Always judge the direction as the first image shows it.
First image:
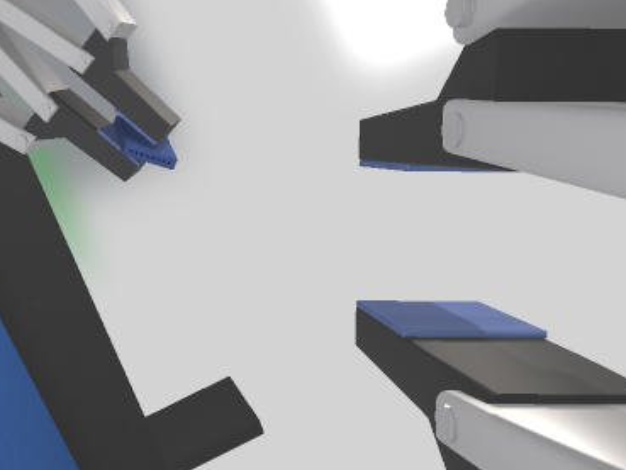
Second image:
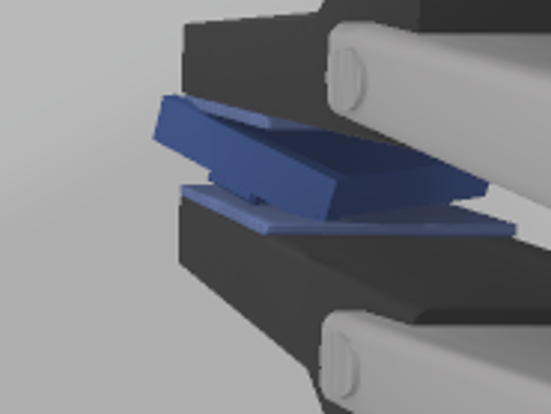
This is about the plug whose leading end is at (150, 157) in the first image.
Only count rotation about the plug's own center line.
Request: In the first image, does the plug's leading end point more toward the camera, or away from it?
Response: Toward
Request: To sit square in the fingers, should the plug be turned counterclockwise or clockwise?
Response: Clockwise
